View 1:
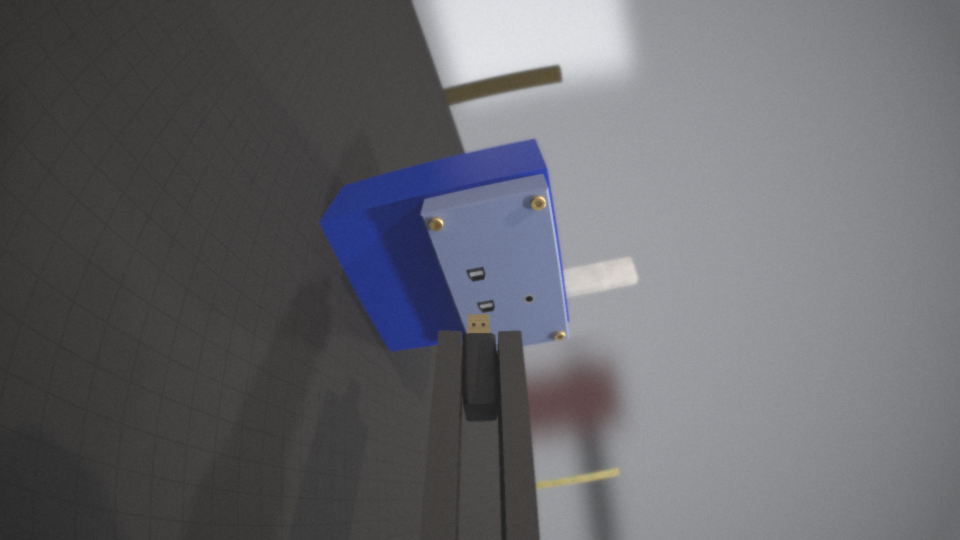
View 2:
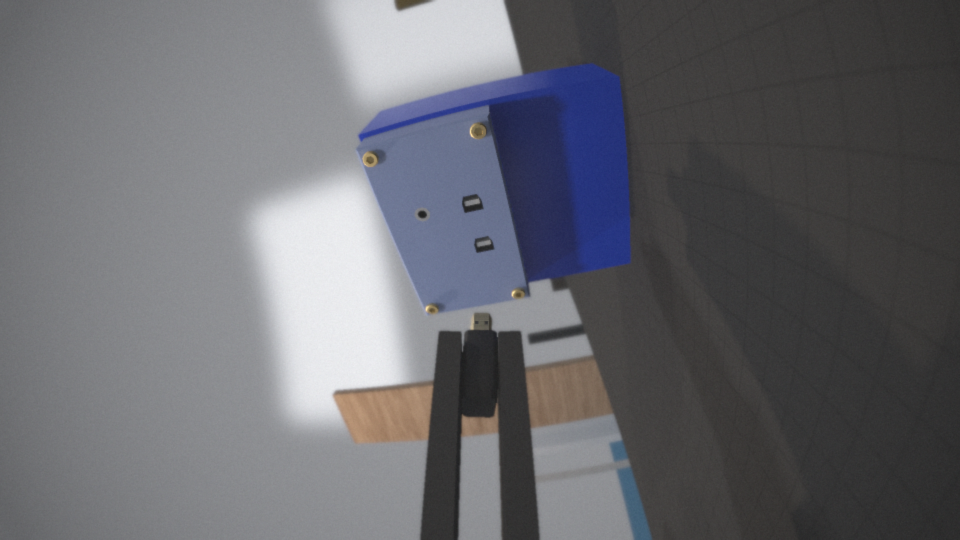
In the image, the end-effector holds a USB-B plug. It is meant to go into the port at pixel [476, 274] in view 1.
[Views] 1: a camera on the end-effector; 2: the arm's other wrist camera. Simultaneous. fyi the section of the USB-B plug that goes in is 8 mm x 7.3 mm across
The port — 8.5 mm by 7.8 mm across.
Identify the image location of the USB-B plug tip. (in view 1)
(478, 320)
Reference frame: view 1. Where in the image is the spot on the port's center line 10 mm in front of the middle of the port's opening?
(476, 288)
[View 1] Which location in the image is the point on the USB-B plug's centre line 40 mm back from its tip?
(481, 411)
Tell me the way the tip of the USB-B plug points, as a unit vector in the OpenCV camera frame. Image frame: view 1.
[-0.03, -0.63, 0.78]
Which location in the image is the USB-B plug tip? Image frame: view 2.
(481, 319)
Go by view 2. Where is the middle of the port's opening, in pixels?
(483, 244)
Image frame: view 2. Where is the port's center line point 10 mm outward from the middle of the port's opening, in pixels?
(483, 257)
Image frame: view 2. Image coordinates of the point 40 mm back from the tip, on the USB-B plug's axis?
(478, 406)
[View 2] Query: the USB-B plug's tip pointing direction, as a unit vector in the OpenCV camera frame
[0.03, -0.58, 0.81]
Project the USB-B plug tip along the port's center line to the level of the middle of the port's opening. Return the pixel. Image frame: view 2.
(481, 259)
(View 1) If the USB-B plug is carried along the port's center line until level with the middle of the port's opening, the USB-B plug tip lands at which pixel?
(478, 260)
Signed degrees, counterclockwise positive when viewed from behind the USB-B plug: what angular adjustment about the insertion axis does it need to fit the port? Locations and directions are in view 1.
+14
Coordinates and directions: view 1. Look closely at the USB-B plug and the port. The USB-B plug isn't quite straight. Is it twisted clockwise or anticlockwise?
clockwise
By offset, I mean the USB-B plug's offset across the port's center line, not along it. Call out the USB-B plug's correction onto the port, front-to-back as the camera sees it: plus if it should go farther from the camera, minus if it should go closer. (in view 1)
+8.3 mm
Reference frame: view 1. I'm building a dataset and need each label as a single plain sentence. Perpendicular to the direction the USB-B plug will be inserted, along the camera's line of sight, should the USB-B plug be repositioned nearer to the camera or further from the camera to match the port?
It should be repositioned further from the camera.
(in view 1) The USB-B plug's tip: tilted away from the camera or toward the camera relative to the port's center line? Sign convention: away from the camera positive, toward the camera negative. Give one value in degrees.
-2
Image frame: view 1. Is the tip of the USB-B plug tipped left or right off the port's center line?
Left
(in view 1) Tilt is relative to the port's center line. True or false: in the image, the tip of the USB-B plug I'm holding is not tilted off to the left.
False
